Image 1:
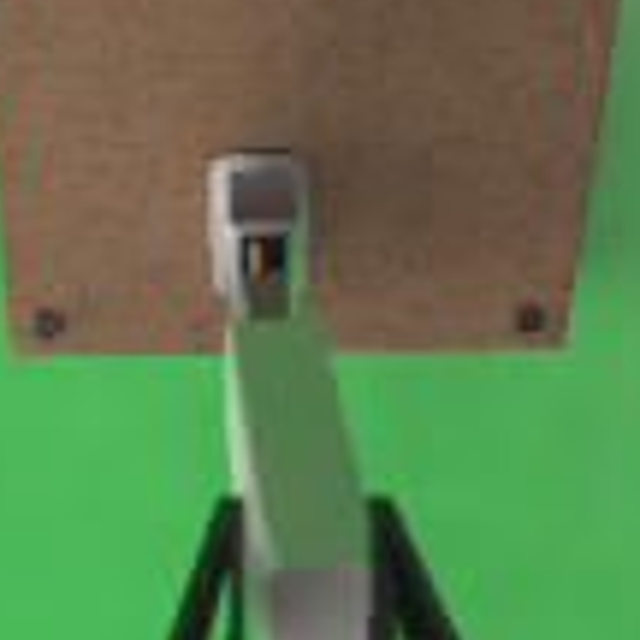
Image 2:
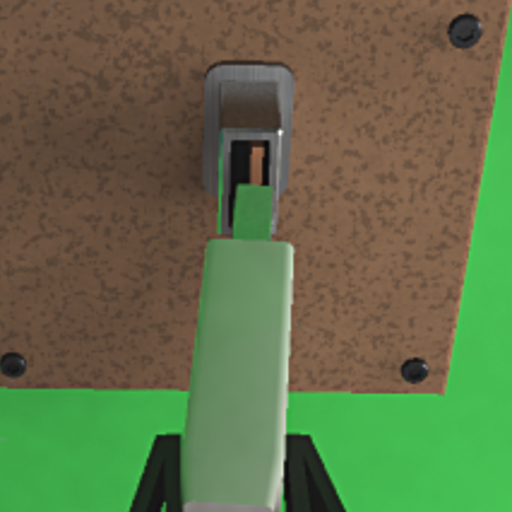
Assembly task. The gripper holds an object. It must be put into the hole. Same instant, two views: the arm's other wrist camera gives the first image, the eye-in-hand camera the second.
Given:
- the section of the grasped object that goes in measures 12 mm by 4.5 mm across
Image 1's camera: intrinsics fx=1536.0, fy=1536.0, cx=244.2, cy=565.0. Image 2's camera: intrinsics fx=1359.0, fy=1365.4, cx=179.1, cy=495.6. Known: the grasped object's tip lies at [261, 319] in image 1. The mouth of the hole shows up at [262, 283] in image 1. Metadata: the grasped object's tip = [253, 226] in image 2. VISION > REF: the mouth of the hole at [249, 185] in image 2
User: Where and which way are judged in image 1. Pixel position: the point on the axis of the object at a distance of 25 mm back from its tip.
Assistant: [285, 445]
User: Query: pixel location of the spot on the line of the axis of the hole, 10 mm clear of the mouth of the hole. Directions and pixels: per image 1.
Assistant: [265, 330]
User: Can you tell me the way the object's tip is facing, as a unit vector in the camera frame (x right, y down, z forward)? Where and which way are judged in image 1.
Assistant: [-0.09, -0.61, 0.79]
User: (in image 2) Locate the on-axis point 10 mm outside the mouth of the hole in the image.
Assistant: [250, 228]
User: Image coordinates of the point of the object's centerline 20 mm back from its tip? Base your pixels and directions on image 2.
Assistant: [244, 332]
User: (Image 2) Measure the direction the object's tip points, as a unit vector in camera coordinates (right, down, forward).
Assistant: [0.09, -0.72, 0.69]
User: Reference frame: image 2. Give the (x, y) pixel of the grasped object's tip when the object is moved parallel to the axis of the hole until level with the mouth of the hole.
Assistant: [252, 189]
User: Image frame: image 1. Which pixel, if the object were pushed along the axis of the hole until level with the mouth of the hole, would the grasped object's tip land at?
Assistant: [258, 279]
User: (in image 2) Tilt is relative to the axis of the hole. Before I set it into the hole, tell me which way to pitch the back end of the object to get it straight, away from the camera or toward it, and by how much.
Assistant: Toward the camera by 3°
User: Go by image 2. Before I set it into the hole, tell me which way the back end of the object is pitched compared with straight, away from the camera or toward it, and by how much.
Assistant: Away from the camera by 3°
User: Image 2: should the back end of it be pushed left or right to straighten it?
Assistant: right
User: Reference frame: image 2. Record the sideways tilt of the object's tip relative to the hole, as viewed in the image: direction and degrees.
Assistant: Right, 4°
